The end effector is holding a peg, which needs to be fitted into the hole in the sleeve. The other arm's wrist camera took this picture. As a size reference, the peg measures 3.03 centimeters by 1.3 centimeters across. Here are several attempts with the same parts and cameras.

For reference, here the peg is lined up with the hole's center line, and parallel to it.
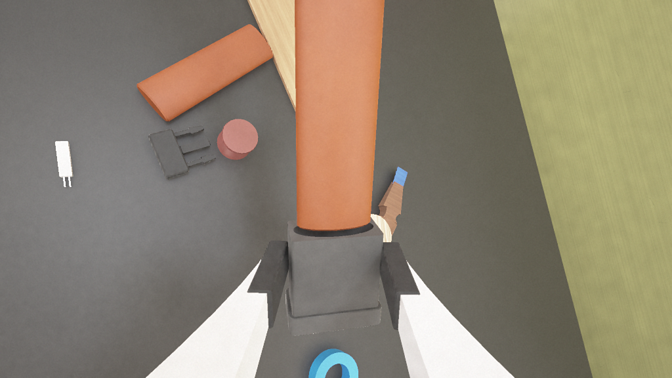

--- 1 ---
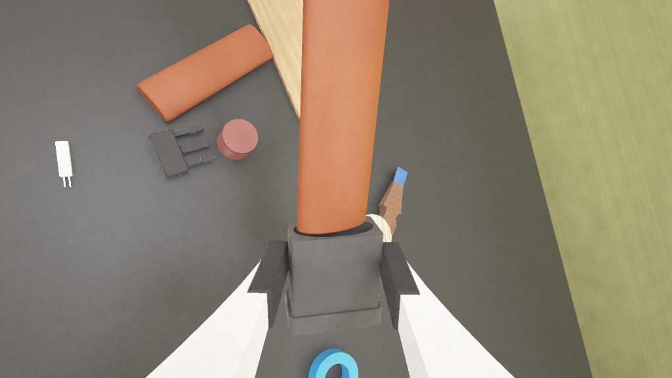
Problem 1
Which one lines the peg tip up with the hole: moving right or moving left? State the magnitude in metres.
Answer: Right, 0.0007 m
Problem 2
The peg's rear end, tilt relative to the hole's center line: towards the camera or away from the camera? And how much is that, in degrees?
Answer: Towards, 3 degrees
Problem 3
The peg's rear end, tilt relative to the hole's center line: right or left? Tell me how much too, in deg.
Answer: Right, 2 degrees
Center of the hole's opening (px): [334, 227]
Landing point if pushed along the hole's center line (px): [332, 228]

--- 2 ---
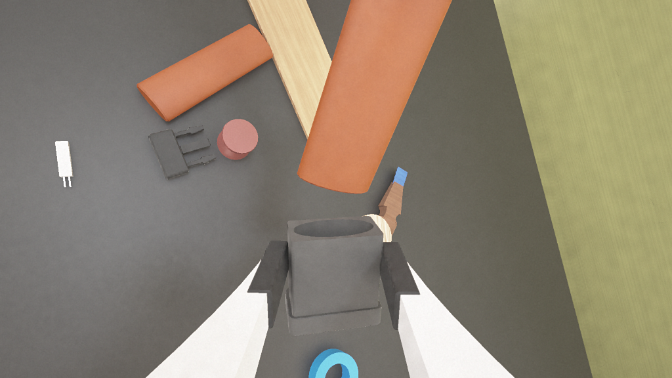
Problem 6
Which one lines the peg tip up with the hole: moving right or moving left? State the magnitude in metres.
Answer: Right, 0.0011 m
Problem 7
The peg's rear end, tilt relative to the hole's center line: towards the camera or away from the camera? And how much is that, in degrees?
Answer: Towards, 11 degrees
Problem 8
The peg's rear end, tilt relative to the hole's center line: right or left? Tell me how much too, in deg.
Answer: Right, 17 degrees
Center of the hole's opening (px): [334, 227]
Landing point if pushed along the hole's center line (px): [331, 222]

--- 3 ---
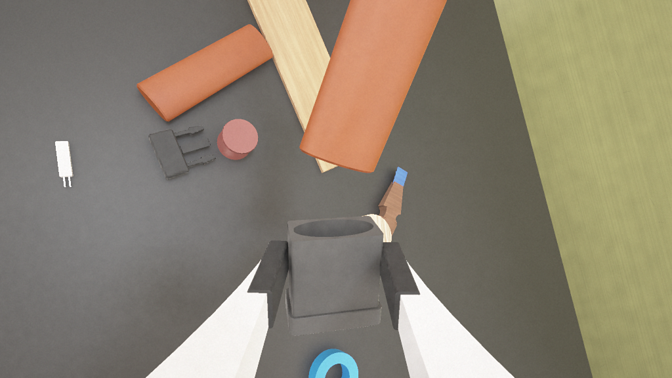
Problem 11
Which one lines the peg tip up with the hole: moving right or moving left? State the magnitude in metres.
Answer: Left, 0.0003 m
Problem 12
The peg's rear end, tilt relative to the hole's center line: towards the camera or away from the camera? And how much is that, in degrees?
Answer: 0 degrees
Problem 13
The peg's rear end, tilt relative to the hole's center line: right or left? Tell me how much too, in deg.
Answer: Right, 19 degrees
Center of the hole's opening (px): [334, 227]
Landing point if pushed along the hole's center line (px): [334, 230]

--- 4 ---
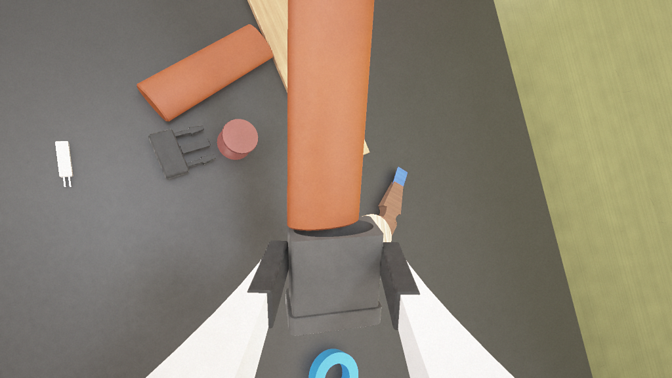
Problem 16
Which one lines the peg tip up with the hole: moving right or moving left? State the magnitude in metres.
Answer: Right, 0.0042 m
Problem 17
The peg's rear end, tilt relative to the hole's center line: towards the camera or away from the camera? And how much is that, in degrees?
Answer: Away, 1 degree
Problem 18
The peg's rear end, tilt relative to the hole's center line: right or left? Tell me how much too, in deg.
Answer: Right, 1 degree
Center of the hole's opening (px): [334, 227]
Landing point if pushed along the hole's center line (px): [323, 227]

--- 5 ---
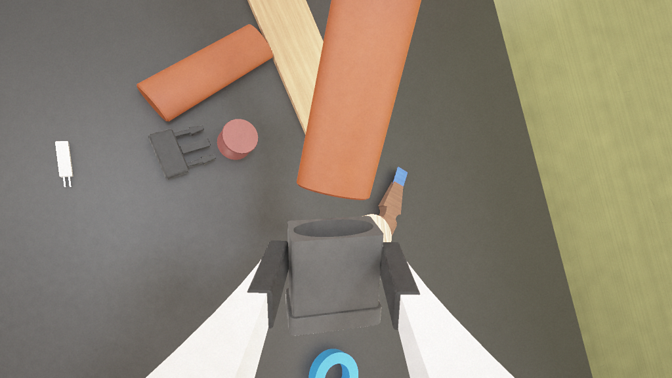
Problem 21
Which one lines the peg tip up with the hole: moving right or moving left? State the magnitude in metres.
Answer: Right, 0.0009 m
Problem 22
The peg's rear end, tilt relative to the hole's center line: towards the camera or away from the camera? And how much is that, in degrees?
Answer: Away, 1 degree
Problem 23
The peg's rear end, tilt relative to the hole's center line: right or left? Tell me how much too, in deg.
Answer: Right, 11 degrees
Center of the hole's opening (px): [334, 227]
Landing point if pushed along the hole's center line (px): [332, 223]

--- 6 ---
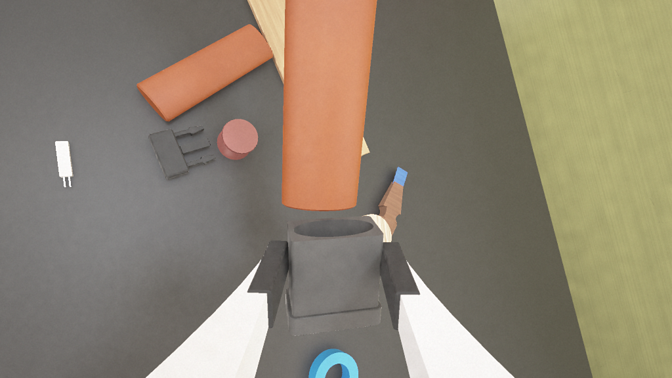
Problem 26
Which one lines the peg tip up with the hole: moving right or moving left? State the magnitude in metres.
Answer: Right, 0.0062 m
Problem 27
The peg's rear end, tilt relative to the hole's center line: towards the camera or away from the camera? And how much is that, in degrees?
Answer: Towards, 2 degrees
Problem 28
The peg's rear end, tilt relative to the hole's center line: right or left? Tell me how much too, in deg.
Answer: Right, 3 degrees
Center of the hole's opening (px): [334, 227]
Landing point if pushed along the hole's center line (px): [319, 224]

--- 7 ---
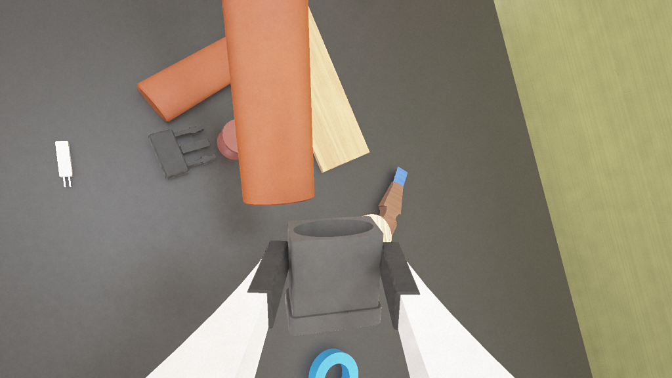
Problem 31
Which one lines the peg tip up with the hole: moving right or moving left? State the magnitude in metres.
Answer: Right, 0.0227 m
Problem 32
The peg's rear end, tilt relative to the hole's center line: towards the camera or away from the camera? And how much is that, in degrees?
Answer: 0 degrees
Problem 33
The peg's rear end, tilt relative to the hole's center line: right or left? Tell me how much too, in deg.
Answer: Left, 2 degrees
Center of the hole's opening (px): [334, 227]
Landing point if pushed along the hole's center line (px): [280, 215]
